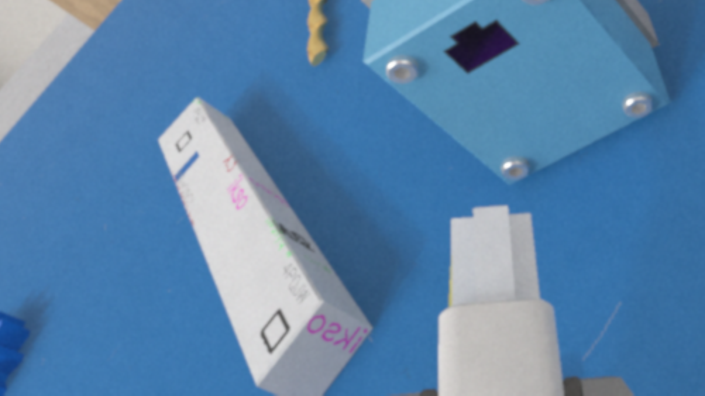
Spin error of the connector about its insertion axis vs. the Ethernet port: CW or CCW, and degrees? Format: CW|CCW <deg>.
CW 34
